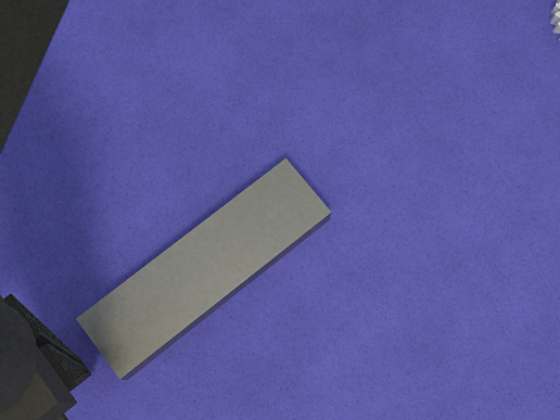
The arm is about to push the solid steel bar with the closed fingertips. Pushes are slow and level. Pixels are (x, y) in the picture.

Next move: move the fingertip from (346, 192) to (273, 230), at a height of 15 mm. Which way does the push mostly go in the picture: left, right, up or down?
left

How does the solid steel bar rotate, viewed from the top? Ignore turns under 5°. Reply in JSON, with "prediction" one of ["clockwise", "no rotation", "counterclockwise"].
{"prediction": "no rotation"}
